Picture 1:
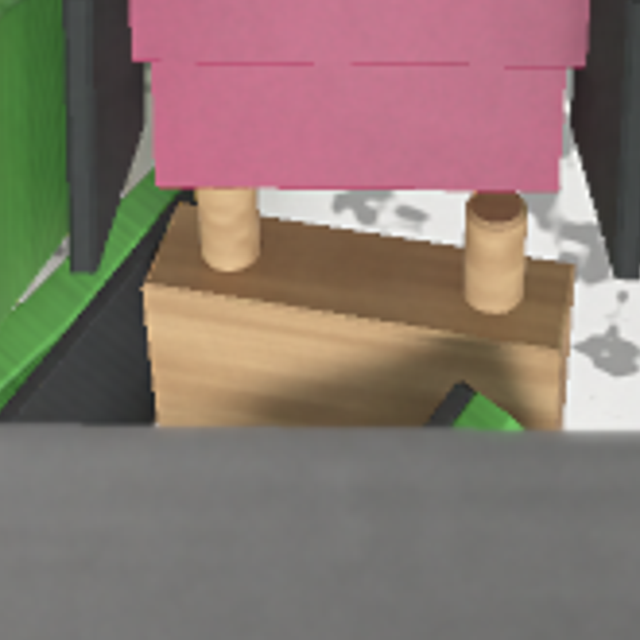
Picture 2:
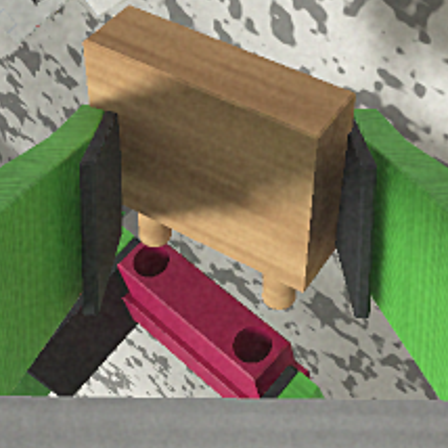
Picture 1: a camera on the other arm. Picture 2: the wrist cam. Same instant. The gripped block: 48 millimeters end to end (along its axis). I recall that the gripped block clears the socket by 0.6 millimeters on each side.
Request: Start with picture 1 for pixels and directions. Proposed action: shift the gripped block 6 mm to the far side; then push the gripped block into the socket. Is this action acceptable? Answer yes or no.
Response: No. That move goes the wrong way. Tilt the gripped block's rear end 15° to the near side, pivoting on its leading end. Twist it 12° clockwise, as seen from its rear end. Shift the gripped block 6 mm to the near side. Then push it straight in.
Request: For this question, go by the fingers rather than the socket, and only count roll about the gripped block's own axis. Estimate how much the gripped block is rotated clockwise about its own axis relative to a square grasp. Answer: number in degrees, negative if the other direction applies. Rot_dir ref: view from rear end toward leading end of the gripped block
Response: +32
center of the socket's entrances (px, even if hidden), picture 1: (357, 165)
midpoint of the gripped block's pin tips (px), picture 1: (359, 184)
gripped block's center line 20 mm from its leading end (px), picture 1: (361, 323)
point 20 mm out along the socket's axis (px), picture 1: (355, 345)
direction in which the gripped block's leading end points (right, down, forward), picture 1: [0.00, -0.81, -0.58]
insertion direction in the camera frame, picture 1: [0.02, -0.93, -0.36]
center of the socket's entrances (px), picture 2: (199, 301)
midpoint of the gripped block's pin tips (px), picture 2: (215, 266)
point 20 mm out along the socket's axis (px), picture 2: (179, 248)
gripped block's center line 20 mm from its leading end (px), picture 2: (215, 190)
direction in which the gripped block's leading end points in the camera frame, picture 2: [-0.02, 0.76, 0.65]
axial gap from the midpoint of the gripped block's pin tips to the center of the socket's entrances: 5 mm
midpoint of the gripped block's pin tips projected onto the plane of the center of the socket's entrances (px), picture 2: (219, 279)
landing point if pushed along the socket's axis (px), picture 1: (359, 137)
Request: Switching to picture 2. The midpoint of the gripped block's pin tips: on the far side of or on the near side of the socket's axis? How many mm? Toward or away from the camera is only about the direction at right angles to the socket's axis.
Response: 3 mm to the far side
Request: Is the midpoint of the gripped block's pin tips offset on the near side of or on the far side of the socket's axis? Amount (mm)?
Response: 3 mm to the far side
